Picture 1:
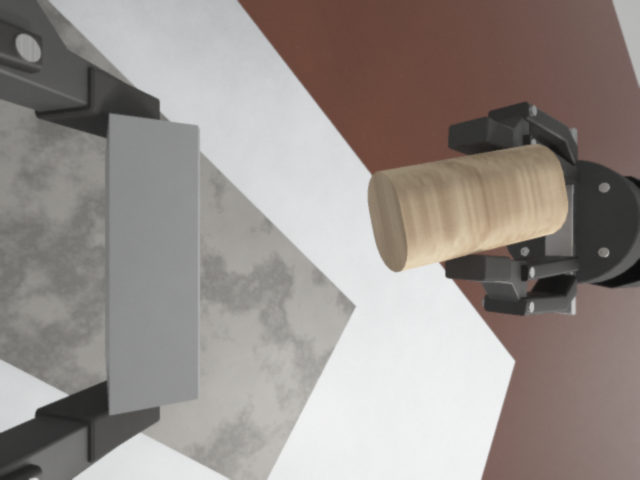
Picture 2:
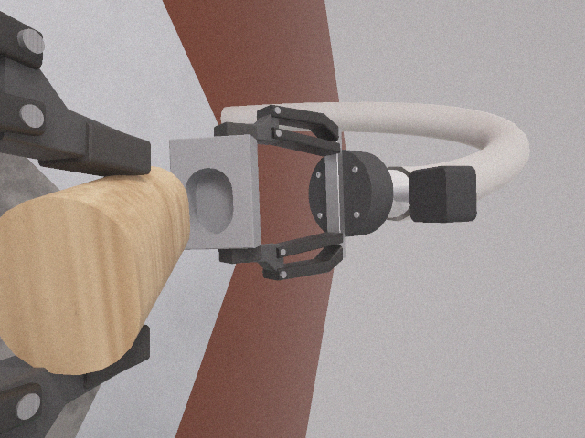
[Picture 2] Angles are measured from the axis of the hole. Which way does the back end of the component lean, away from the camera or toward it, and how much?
Toward the camera, 14 degrees.
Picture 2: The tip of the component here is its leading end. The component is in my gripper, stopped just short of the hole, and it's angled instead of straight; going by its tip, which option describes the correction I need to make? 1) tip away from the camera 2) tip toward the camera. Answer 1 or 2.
2
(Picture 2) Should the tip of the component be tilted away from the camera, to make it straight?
No
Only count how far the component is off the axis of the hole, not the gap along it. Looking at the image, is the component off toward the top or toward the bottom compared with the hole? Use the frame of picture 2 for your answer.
It's off toward the bottom of the image.
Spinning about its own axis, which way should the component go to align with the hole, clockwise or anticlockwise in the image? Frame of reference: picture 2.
It should go anticlockwise.
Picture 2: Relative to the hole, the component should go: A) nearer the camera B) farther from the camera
B
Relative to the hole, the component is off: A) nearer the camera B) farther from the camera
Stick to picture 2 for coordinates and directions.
A
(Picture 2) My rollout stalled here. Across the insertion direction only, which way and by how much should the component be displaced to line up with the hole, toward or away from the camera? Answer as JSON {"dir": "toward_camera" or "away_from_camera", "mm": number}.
{"dir": "away_from_camera", "mm": 3.3}
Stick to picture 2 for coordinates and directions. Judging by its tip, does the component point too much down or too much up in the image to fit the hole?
up
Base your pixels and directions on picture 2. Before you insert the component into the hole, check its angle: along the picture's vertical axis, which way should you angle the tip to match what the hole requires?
Down
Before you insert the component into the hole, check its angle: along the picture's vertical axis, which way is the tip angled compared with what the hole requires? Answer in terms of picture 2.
Up
